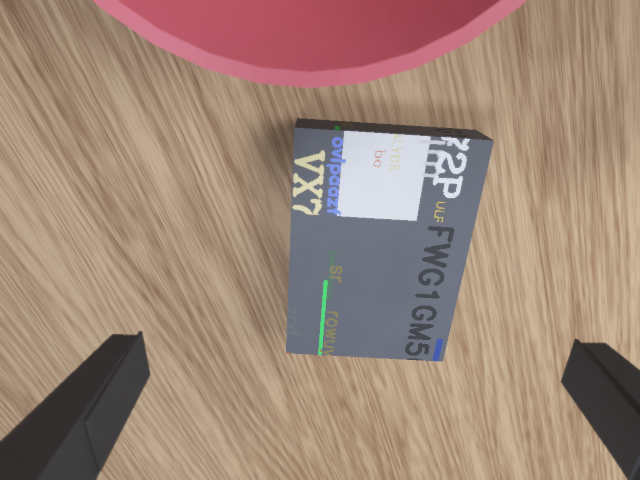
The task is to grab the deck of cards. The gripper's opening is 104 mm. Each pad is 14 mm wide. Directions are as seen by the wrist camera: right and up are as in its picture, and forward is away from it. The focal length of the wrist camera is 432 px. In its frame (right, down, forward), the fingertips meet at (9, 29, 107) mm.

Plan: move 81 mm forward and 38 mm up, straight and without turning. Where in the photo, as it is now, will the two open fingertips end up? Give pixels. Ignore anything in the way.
(222, 217) and (461, 221)

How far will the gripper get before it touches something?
About 76 mm

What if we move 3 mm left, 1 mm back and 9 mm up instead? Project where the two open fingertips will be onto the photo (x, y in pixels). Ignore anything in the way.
(133, 319) and (559, 326)

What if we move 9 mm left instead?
(110, 353) and (530, 360)

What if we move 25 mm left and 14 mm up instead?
(43, 296) and (464, 304)

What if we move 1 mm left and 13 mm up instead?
(142, 302) and (564, 309)

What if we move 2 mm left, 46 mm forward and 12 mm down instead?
(194, 352) and (487, 358)

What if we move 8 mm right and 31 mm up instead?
(179, 226) and (599, 233)

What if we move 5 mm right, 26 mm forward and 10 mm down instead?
(195, 365) and (534, 371)
